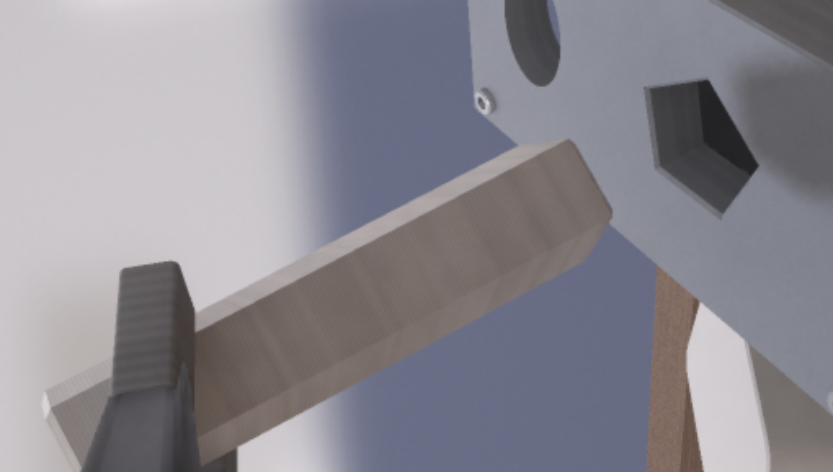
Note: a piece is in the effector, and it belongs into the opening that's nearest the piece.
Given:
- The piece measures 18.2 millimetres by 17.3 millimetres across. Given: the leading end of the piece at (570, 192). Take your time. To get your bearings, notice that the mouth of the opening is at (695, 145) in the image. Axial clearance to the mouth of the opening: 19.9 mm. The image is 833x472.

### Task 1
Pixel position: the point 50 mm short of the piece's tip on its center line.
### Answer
(243, 364)
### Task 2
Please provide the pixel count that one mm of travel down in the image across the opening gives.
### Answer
7.3
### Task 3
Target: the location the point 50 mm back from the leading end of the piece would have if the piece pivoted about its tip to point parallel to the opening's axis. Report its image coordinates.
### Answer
(241, 368)
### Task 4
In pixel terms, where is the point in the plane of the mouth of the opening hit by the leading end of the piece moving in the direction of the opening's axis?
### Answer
(699, 122)
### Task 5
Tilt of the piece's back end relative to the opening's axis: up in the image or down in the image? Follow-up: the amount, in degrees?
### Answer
0 degrees
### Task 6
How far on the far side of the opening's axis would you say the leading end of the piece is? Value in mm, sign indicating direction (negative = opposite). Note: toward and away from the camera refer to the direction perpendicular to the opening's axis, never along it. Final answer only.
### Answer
-3.2
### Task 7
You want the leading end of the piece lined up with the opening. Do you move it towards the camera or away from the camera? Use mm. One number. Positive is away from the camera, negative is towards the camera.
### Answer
3.2
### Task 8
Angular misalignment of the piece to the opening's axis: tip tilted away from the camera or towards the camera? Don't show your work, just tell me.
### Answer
away
